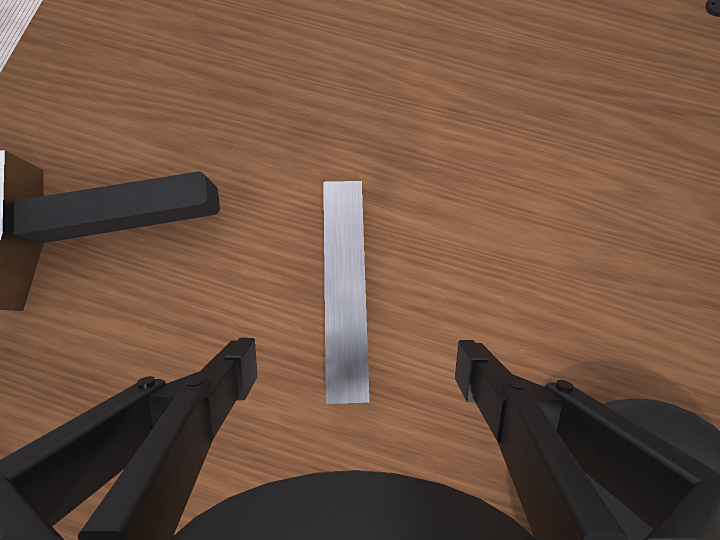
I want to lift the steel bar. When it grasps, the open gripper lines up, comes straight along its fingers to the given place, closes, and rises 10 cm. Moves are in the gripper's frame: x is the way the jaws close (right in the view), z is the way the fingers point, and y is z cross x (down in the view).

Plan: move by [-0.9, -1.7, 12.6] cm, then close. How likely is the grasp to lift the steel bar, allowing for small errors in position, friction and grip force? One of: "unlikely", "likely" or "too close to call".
too close to call
